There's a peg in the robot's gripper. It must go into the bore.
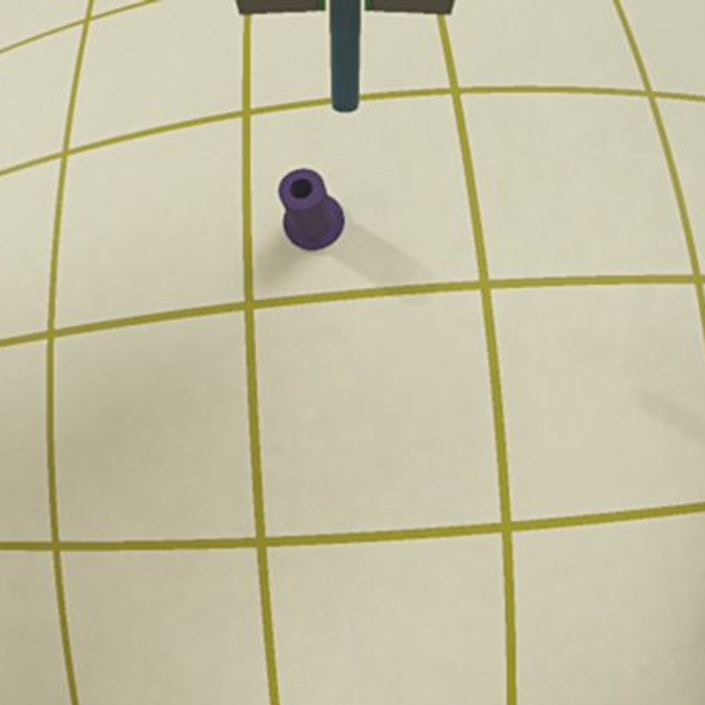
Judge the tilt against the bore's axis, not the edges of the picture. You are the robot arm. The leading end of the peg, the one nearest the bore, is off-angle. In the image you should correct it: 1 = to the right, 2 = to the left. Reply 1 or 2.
1
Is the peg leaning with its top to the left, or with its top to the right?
Top to the right
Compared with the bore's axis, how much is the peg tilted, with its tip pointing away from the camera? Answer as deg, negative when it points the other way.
-14
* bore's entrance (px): (301, 188)
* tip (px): (345, 104)
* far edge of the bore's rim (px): (298, 178)
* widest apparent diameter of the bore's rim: 24 px
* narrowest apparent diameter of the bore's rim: 20 px
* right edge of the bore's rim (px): (312, 185)
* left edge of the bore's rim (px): (289, 191)
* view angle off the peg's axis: 51°
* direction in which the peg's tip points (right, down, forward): [0.00, 0.32, 0.95]
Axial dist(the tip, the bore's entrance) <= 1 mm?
no
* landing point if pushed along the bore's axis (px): (359, 181)
